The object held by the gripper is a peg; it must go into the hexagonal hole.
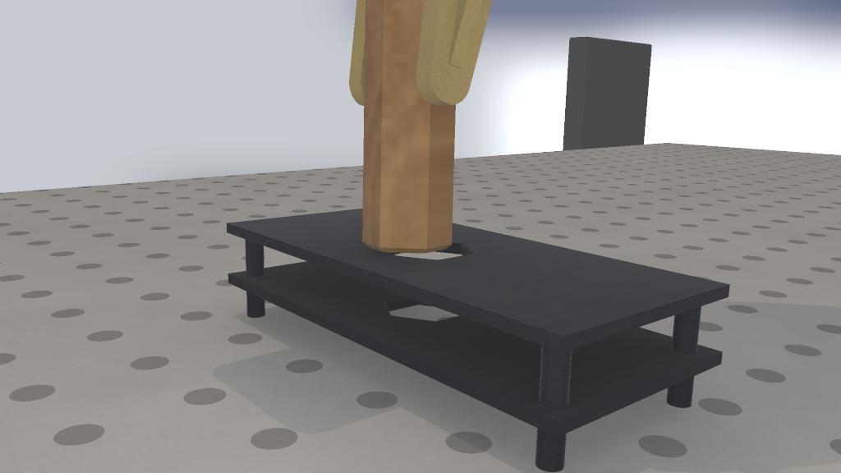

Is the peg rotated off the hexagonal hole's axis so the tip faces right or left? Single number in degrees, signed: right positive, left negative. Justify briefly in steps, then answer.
Tip at (406, 247)
50 mm back along its center line: (411, 29)
If it were straight, that would be at (410, 27)
The difference has a component of 0.3 px right
At about 4.46 px/mm, that's 0.3 / 4.46 = 0.1 mm
Its upper end leans asin(0.1 / 50) = 0° that way
Final answer: 0
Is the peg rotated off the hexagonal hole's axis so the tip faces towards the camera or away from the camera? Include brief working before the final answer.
If it were straight, the peg would be seen about 78° from end-on
It's seen about 82° from end-on
Its upper end leans 82 - 78 = 4° away from the camera, so its tip points towards the camera
Final answer: towards
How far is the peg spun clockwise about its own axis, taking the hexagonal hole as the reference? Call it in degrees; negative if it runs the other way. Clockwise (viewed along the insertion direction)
-16
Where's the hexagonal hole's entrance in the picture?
(428, 249)
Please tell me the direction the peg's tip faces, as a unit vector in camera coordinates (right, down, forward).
[-0.02, 0.99, 0.12]
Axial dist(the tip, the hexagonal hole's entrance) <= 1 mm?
yes
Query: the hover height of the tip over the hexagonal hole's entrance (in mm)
0.7 mm
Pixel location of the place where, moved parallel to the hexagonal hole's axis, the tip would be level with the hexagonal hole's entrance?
(406, 250)
